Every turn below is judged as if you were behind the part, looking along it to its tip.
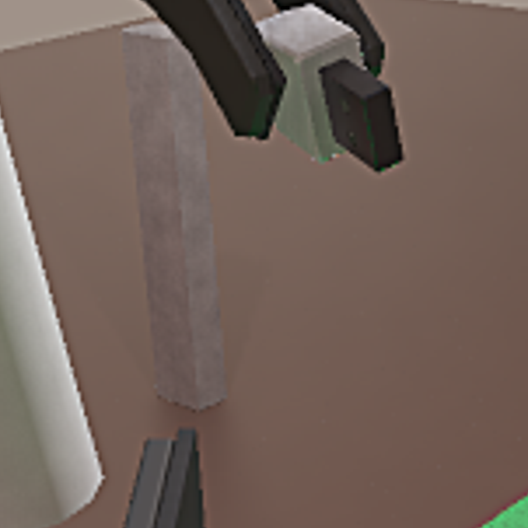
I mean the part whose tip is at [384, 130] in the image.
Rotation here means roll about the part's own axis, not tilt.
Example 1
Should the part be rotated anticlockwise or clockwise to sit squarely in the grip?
Anticlockwise

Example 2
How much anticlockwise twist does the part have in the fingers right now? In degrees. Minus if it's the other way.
-10
